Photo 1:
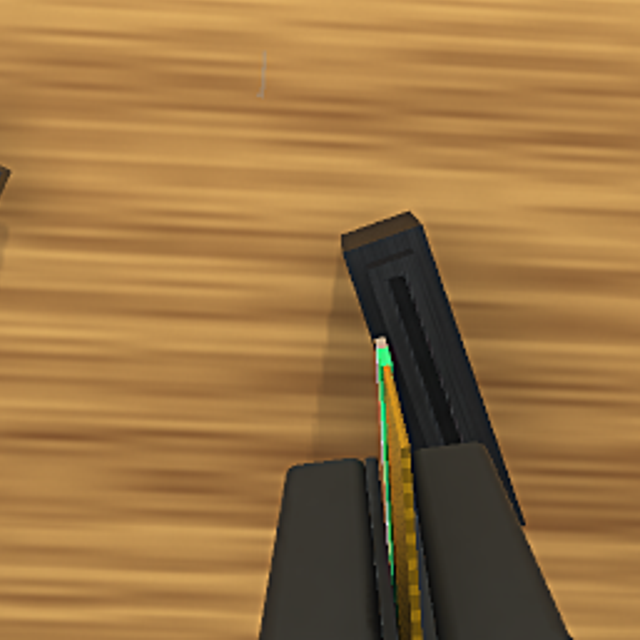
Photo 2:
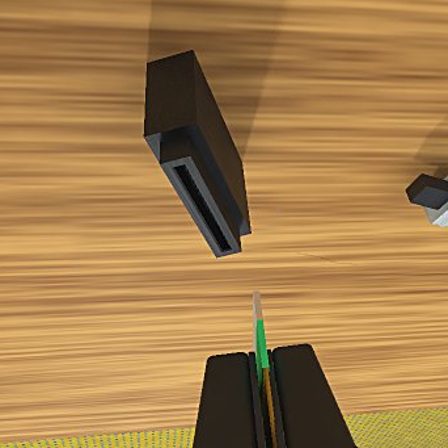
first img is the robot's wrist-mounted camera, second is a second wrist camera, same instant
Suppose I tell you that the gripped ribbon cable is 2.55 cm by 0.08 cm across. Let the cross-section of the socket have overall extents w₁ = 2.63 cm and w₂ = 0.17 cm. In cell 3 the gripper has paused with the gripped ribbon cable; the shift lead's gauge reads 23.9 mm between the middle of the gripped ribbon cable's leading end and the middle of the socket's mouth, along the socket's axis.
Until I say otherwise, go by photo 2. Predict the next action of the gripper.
Twist the gripped ribbon cable 15° anticlockwise, as seen from its back end. Move the gripped ribbon cable 6 mm to the left and 1 mm further from the camera. Then slide it straight in.
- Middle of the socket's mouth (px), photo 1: (438, 400)
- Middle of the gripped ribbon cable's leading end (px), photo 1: (390, 499)
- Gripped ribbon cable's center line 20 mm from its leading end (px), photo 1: (407, 613)
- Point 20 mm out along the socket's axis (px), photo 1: (461, 460)
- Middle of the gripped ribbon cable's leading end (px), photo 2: (255, 334)
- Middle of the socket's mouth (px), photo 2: (204, 212)
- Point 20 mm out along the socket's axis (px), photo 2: (211, 318)
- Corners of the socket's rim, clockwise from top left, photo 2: (173, 168), (183, 165), (230, 249), (222, 251)
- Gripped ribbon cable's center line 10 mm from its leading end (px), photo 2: (263, 405)
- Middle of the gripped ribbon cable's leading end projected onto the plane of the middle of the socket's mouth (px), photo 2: (240, 205)
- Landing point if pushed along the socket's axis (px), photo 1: (377, 418)
